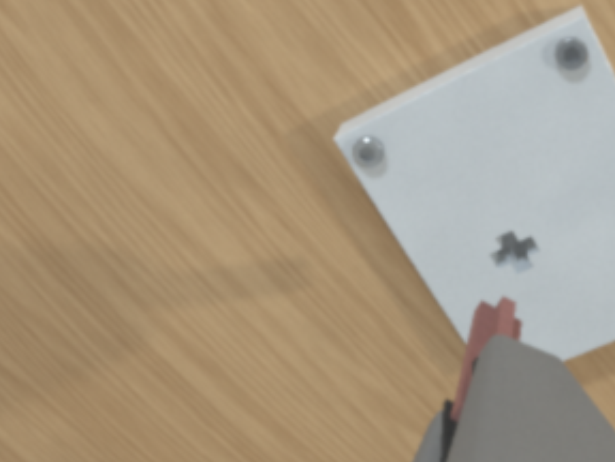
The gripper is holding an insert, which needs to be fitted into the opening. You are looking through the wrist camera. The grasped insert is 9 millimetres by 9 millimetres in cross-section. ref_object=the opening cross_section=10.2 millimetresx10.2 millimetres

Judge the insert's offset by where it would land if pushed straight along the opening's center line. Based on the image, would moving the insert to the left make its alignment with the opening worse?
Yes
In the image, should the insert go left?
No
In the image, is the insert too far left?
Yes
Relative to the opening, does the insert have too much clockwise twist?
No.
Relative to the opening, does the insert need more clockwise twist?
Yes.
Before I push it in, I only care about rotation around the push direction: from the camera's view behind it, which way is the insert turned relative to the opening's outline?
Counterclockwise
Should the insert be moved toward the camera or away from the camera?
toward the camera
